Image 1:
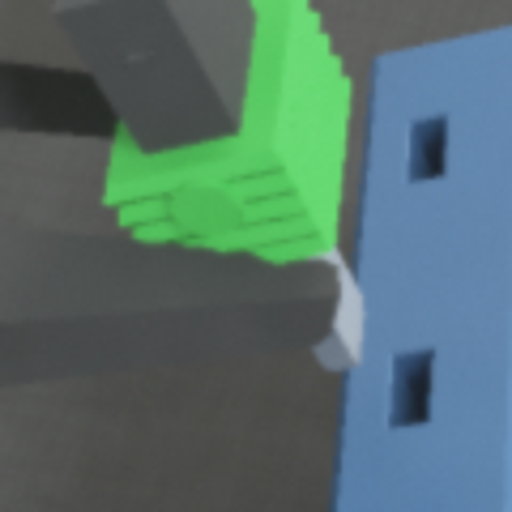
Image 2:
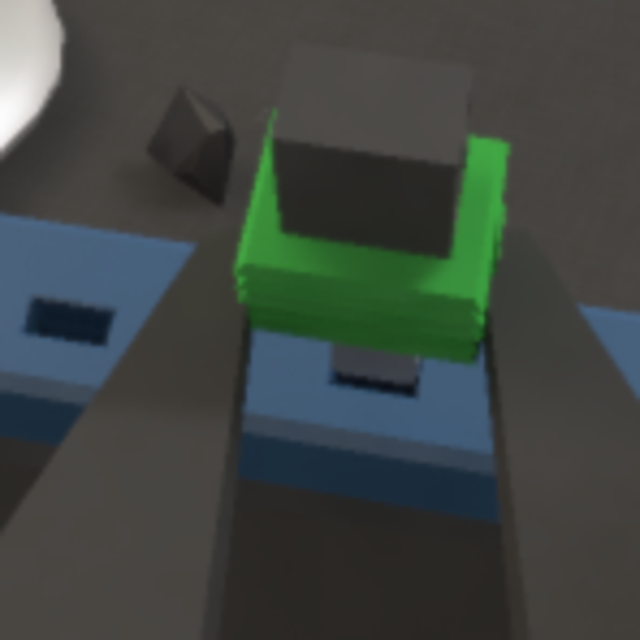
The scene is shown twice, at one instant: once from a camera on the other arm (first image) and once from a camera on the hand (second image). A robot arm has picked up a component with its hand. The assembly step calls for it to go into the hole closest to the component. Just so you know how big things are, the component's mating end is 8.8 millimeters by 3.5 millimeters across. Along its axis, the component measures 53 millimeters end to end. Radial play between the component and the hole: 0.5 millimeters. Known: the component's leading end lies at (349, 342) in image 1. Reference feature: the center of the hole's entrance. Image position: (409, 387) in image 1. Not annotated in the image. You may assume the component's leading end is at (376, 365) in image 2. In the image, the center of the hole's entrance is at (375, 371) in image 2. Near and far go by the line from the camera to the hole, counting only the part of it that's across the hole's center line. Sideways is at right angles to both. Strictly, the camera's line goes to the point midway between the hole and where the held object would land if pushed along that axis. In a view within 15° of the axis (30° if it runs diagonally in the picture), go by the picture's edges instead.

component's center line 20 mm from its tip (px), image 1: (274, 211)
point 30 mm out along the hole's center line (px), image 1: (309, 195)
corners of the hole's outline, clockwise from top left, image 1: (392, 354), (431, 348), (427, 420), (386, 427)
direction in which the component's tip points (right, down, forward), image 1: [0.32, 0.50, 0.80]
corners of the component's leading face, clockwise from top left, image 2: (345, 348), (411, 358), (407, 383), (340, 372)
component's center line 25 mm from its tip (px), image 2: (374, 259)
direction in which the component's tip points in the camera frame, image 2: [0.02, 0.57, 0.82]
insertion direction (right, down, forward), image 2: [0.02, 0.58, 0.82]
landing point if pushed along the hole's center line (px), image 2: (376, 400)
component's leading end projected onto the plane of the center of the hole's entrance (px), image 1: (379, 397)

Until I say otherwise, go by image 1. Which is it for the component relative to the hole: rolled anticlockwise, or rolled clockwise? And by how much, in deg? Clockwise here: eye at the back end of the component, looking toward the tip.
0°

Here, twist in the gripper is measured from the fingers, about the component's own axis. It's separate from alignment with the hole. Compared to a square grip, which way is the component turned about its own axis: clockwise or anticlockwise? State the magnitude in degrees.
10° clockwise

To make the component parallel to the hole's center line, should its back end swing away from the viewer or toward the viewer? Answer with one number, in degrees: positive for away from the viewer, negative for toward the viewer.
0
